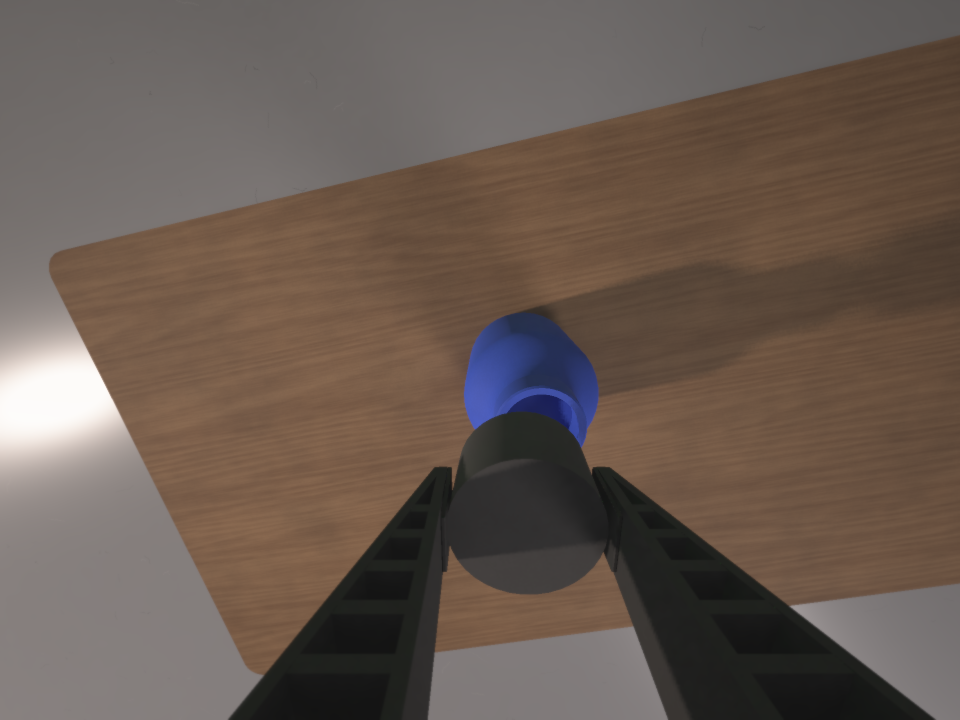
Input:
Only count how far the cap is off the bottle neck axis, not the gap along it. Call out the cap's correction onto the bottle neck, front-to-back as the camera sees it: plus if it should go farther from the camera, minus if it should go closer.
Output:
-1.2 mm
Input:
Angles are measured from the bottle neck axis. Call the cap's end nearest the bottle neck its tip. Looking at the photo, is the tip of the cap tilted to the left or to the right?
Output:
To the right.
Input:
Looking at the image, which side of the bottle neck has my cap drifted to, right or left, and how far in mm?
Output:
Left, 8.8 mm
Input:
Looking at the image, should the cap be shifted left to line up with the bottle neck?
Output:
No
